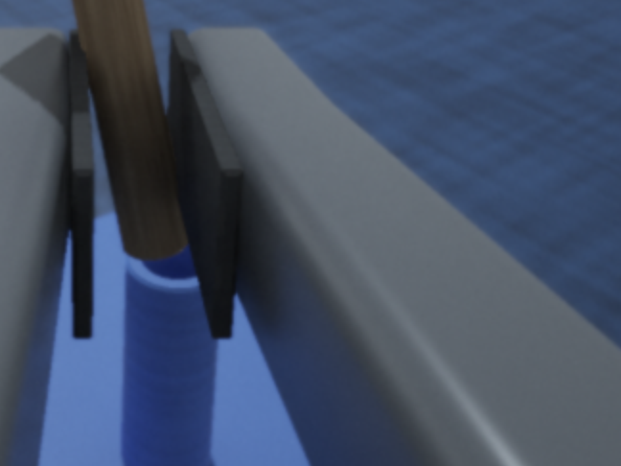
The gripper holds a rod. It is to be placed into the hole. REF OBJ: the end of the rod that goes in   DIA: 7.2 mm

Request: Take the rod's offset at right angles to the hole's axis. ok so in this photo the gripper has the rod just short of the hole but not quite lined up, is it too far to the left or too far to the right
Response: too far to the left

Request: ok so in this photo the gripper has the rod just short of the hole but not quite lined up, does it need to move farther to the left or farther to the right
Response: farther to the right

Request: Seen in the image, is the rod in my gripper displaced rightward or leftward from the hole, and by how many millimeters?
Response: Leftward, 2 mm

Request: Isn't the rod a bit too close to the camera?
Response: Yes

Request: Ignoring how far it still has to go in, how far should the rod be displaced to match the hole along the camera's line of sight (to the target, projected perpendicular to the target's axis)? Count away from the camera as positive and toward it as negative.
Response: +12 mm

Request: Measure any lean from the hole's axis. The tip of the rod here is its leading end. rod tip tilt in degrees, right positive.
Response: 13

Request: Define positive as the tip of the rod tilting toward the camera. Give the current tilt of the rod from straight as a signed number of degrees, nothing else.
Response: 11

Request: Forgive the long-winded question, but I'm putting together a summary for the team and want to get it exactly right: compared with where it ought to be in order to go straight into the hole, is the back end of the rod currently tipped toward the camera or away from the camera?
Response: Away
